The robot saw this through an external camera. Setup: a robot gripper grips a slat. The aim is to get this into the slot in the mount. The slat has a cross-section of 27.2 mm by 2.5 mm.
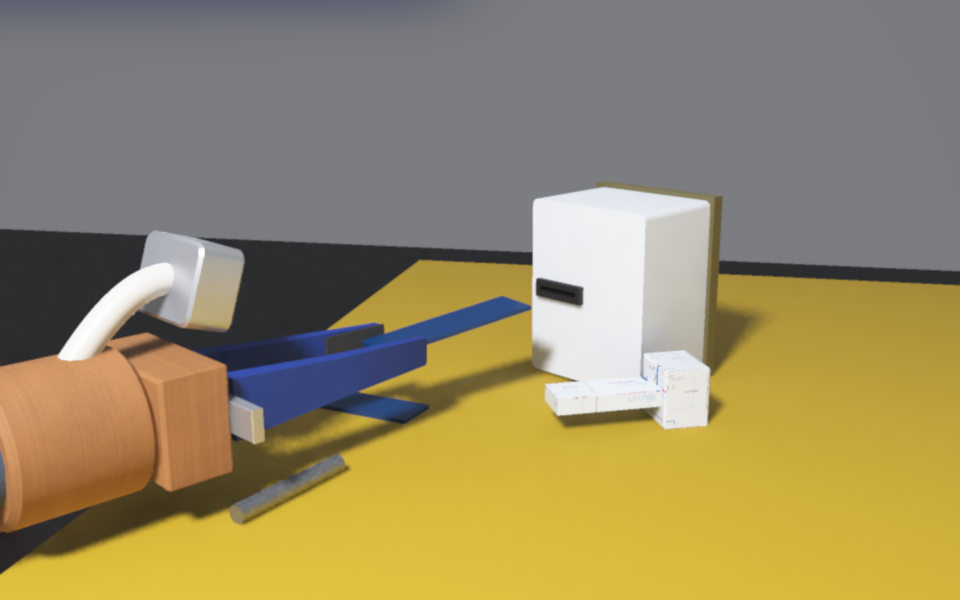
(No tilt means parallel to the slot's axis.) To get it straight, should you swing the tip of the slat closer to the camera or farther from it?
farther
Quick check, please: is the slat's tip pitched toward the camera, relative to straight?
Yes
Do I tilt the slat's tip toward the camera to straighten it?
No.
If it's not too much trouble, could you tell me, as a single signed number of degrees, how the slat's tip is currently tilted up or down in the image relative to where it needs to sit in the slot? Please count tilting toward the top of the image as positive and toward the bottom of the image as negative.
+2.7°
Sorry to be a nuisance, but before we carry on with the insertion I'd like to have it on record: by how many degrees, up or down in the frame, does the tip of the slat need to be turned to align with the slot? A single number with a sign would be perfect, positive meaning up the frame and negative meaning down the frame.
-2.7°
